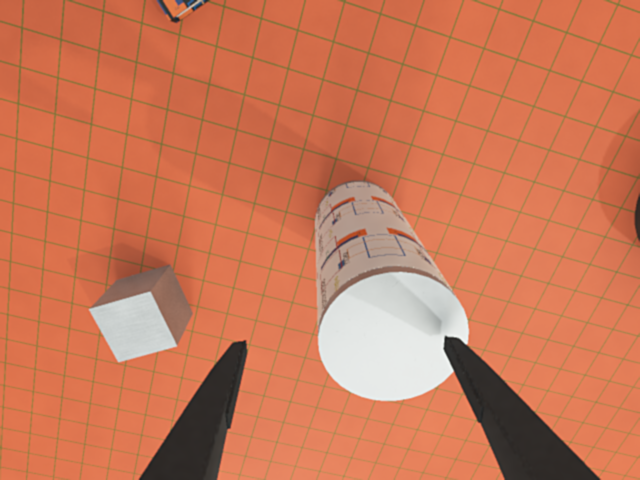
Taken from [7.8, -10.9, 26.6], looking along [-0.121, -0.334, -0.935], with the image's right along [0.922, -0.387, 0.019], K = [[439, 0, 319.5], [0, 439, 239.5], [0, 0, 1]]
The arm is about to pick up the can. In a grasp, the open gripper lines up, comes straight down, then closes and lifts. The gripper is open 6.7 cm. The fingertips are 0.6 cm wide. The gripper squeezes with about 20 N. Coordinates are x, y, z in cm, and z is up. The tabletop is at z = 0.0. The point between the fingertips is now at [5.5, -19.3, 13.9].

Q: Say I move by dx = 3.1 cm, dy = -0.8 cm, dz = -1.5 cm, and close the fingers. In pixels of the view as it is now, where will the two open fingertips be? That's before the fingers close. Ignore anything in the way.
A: [336, 310] and [517, 306]

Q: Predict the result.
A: A finger hits the can on the way in.
